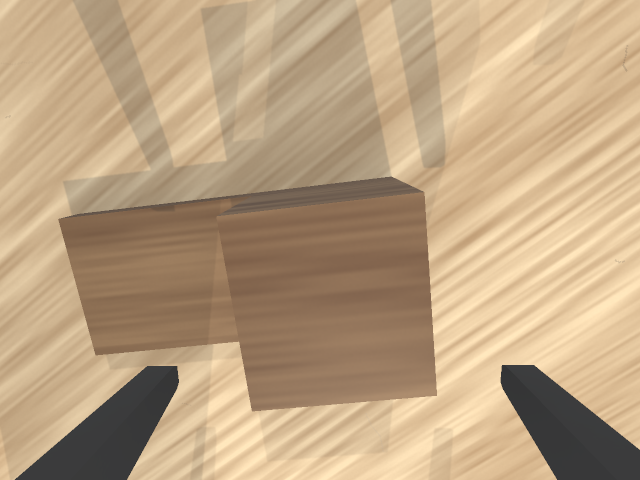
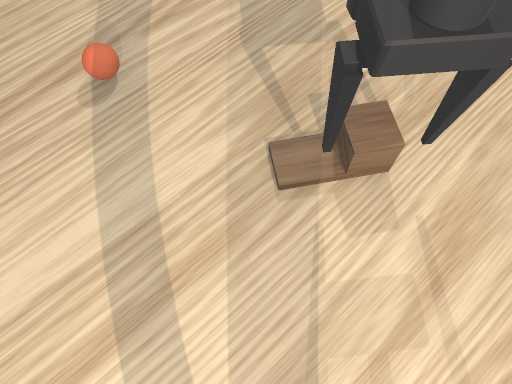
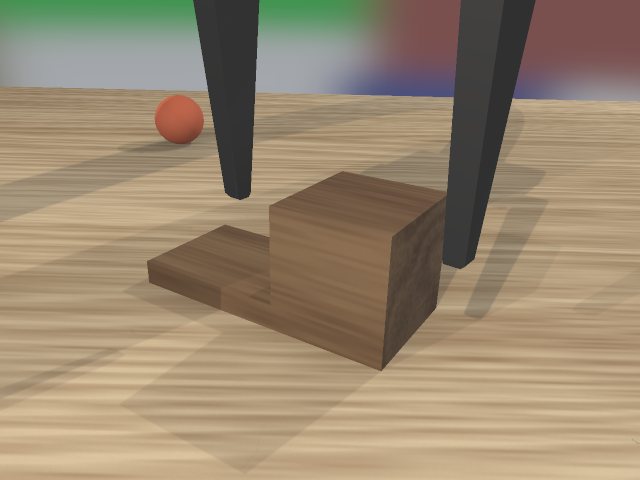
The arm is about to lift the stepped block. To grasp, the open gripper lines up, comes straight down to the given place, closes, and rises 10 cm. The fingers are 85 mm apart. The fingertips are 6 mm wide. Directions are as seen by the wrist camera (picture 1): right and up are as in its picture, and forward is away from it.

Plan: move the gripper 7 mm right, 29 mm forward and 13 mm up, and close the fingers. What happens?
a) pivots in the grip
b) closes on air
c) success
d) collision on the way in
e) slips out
c

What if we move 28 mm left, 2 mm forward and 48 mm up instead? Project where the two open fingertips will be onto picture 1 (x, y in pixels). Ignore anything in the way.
(77, 195) and (391, 189)

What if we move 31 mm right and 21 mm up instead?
(292, 296) and (619, 293)
